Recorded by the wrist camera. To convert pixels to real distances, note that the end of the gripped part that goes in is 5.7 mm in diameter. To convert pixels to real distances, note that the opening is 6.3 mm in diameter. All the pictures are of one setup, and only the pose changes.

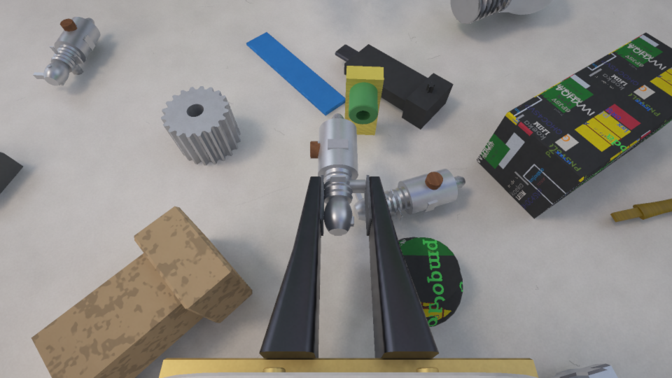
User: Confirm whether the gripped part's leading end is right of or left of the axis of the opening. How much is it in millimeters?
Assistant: Left, 11 mm
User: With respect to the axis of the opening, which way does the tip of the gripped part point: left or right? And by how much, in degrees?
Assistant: Left, 3°
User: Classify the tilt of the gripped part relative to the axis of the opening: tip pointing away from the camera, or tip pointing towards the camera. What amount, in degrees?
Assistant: 0°
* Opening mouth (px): [363, 115]

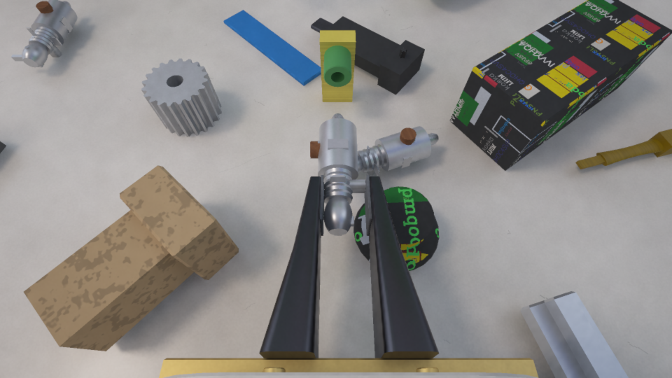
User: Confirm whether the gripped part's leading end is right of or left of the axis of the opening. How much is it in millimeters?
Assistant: 0 mm
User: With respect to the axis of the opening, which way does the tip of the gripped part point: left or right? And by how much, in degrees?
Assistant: 0°
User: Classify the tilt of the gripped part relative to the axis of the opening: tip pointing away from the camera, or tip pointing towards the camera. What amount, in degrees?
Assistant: 0°
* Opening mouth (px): [337, 77]

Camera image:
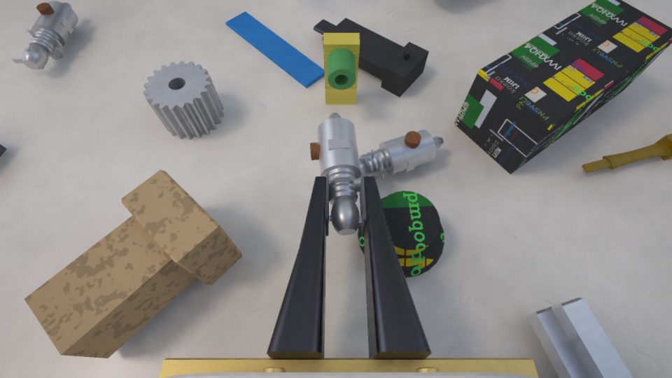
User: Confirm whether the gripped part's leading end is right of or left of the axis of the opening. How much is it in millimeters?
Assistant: Left, 3 mm
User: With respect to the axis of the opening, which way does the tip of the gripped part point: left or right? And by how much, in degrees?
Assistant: Left, 5°
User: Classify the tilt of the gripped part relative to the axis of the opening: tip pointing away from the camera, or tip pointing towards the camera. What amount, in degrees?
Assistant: Towards, 1°
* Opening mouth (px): [341, 80]

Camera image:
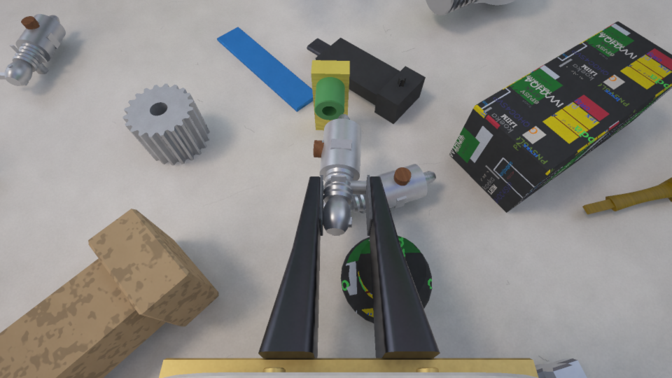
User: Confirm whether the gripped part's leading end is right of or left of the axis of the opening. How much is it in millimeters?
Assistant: Right, 6 mm
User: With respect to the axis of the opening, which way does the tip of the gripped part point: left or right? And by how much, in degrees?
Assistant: Right, 2°
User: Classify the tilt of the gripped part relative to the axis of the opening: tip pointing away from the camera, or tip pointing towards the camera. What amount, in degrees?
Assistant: Away, 1°
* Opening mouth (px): [329, 111]

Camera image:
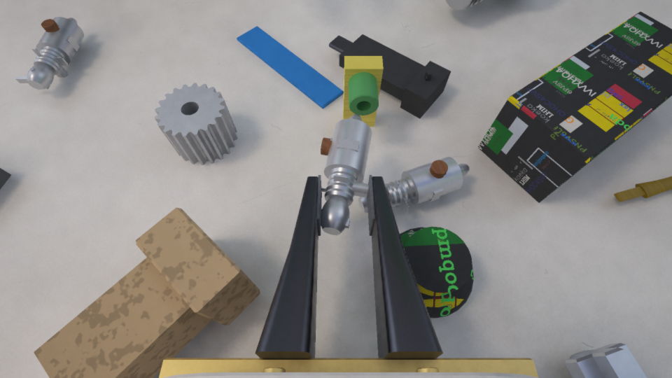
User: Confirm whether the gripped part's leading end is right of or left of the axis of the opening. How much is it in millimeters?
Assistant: Left, 3 mm
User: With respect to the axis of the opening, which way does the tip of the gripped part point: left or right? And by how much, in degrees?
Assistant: Right, 11°
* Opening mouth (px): [363, 106]

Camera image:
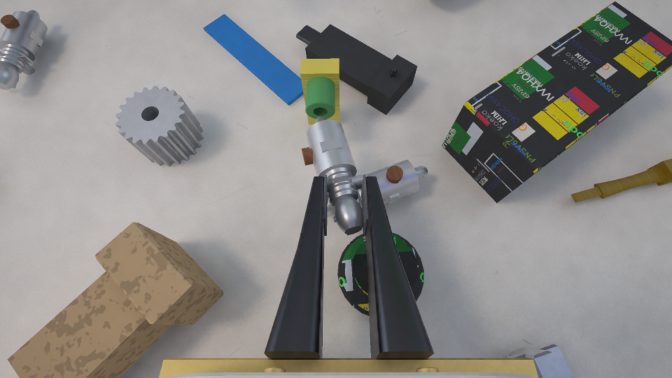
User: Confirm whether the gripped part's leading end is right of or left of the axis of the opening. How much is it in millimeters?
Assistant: 0 mm
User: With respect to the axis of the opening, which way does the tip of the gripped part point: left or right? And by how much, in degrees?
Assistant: Left, 14°
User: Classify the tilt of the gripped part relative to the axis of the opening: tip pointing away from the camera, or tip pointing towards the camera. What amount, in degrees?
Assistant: Away, 8°
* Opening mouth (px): [320, 111]

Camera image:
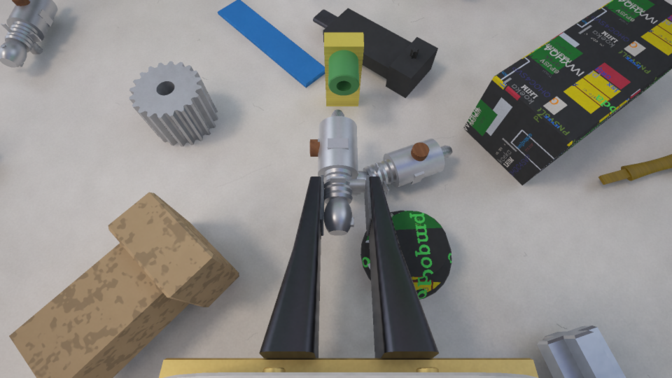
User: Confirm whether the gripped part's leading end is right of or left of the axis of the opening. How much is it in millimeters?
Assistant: Left, 3 mm
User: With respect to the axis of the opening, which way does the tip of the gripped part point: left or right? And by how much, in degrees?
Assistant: 0°
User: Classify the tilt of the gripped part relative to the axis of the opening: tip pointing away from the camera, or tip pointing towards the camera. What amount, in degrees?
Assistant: 0°
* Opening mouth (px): [343, 86]
